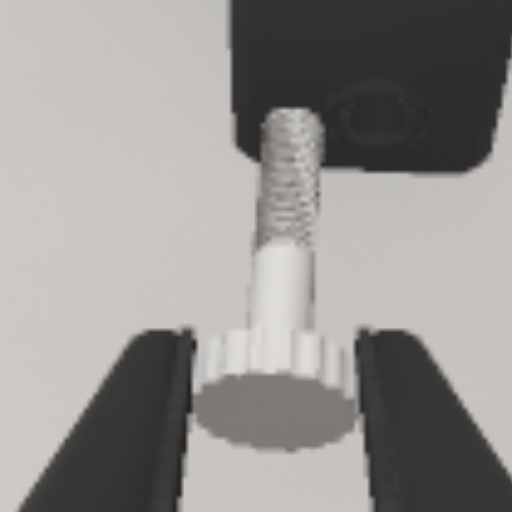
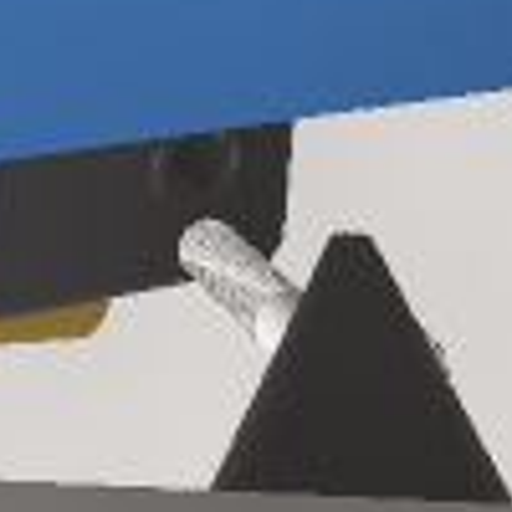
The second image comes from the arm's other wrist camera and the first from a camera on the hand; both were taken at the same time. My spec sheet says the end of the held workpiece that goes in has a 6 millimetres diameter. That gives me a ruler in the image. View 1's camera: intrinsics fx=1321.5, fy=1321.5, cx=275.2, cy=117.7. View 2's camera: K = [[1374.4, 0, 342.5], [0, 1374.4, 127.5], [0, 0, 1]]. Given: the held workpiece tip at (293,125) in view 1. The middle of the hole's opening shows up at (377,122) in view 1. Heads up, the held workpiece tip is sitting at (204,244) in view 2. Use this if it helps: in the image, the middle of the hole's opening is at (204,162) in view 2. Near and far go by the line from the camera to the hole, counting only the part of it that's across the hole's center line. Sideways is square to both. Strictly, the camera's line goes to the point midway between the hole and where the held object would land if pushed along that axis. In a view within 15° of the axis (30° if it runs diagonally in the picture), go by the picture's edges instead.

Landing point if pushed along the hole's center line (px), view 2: (199,240)

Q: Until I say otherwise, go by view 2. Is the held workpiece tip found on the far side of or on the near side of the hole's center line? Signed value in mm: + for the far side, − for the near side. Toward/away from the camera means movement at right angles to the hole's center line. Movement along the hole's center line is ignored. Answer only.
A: 6
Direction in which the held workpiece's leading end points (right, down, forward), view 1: [0.06, -0.77, 0.64]
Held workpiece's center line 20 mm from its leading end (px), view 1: (281,298)
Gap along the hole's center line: 1 mm
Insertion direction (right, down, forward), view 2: [-0.53, -0.35, 0.77]
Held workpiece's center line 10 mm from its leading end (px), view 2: (252,290)
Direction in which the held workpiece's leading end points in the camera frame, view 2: [-0.52, -0.35, 0.78]
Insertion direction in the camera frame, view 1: [0.06, -0.77, 0.63]
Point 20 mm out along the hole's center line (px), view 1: (374,294)
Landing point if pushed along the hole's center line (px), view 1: (293,117)
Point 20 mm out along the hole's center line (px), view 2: (310,250)

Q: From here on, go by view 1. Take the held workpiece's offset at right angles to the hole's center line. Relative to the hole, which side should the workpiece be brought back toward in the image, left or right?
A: Right
